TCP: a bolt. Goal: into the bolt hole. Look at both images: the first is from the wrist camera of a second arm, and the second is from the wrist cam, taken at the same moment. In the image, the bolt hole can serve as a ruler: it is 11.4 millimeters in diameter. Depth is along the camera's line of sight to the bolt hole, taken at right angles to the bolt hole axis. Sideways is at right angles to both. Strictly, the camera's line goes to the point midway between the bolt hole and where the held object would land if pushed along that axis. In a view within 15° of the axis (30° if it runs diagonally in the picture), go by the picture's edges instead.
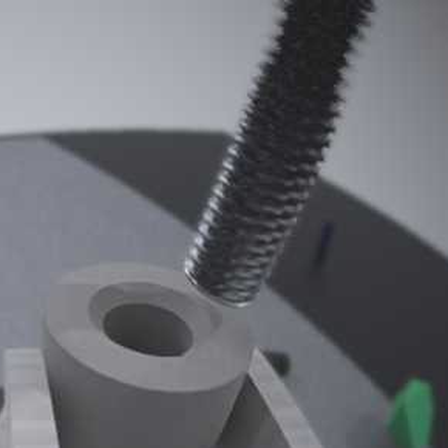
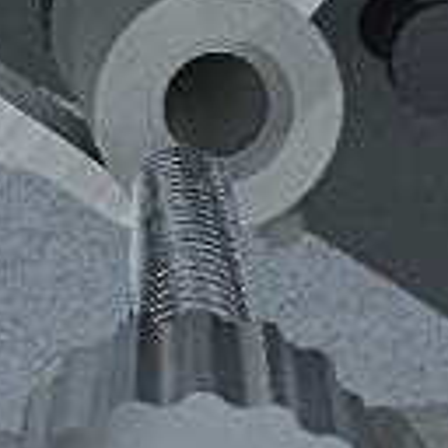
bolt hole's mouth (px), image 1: (151, 315)
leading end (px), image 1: (219, 281)
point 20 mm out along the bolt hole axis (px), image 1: (176, 147)
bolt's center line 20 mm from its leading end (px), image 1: (286, 126)
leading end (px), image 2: (183, 190)
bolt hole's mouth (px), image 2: (222, 112)
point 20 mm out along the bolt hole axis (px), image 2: (285, 193)
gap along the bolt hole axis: 4.7 mm
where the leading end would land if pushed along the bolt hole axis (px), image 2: (172, 172)
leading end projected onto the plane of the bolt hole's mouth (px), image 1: (210, 315)
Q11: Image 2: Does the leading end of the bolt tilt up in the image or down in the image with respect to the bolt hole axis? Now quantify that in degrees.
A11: 2.8° up
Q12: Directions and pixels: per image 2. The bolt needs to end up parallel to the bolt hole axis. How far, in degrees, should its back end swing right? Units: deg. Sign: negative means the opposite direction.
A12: 11.4
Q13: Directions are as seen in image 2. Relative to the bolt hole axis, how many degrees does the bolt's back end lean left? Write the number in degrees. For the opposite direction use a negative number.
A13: 11.4
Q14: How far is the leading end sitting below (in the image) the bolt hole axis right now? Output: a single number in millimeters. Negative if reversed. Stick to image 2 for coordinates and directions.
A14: 7.0
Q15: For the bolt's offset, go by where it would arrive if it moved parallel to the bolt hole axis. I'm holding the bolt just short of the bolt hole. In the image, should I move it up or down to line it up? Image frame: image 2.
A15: up
